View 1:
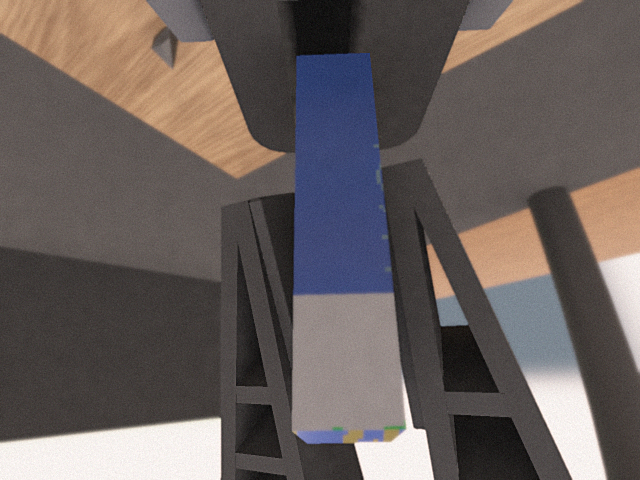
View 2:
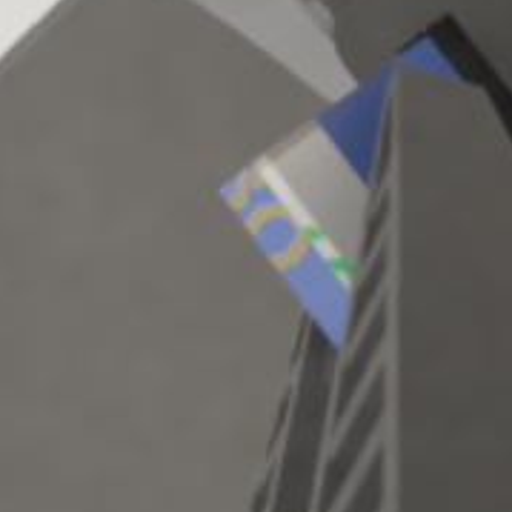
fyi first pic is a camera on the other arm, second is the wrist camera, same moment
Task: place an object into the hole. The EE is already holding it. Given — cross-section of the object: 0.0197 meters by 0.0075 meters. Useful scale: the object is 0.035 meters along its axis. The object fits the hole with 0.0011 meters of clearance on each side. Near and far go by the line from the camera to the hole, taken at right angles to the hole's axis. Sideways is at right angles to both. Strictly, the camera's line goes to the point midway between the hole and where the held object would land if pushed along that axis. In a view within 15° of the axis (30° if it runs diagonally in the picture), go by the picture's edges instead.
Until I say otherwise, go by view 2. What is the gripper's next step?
Move the object 1 mm away from the viewer. Then push it straight in.
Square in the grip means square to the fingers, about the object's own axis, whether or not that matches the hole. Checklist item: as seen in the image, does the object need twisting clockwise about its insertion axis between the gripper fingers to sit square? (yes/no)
No
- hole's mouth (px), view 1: [324, 85]
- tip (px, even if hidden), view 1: [332, 117]
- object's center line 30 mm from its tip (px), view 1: [341, 357]
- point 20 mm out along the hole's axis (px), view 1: [327, 215]
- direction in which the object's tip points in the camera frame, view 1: [-0.02, -0.94, 0.34]
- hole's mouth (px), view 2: [477, 102]
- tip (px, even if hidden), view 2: [462, 117]
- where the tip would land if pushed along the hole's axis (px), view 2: [483, 99]
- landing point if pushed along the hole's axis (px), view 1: [331, 85]
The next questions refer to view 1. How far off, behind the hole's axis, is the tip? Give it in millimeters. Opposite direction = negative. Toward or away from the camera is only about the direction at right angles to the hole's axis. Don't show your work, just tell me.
0
